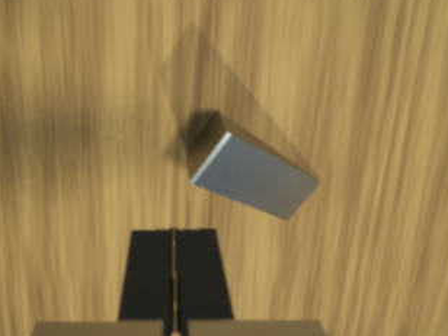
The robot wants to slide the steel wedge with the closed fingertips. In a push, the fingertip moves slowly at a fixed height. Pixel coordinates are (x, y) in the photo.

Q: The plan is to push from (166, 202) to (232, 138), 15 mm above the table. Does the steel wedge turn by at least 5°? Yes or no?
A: Yes
